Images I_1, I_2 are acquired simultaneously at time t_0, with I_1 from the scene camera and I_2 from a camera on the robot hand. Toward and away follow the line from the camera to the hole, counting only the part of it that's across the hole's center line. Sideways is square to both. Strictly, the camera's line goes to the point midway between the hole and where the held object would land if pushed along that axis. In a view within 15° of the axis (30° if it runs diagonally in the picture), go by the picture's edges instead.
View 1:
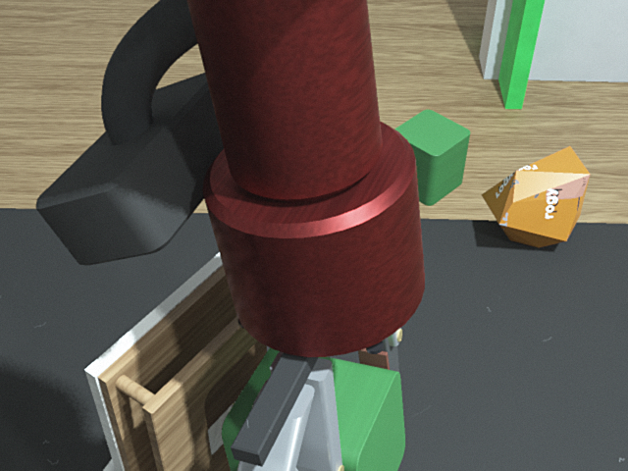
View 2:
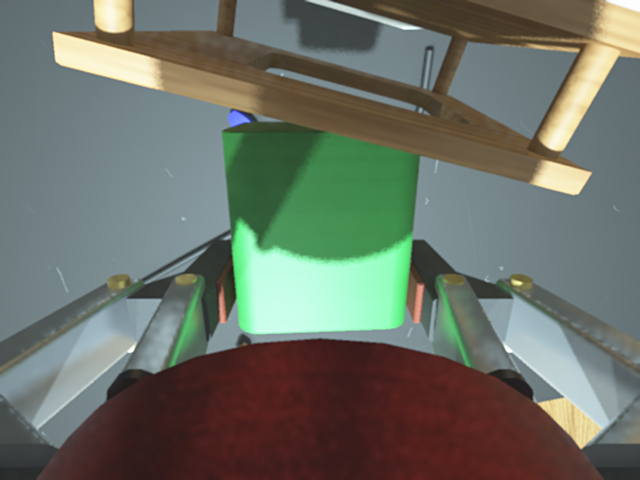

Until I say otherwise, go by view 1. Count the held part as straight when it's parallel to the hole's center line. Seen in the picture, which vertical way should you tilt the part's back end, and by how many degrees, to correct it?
Down, 16.6°

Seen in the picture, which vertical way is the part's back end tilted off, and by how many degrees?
Up, 16.6°

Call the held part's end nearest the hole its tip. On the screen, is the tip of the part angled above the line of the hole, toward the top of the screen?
No

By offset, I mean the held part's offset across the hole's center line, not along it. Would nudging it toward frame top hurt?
No

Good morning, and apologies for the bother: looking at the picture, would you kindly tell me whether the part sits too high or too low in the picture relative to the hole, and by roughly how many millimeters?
Too low, by 8.1 mm

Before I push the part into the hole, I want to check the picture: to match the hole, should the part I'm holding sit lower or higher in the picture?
higher

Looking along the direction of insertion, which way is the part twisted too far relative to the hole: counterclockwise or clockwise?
clockwise

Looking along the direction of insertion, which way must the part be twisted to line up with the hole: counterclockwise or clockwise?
counterclockwise

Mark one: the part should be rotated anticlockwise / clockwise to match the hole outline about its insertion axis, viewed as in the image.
anticlockwise

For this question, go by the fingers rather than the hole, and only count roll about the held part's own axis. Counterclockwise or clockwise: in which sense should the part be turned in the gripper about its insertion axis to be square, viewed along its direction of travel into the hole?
Counterclockwise

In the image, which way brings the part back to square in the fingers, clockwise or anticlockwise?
anticlockwise
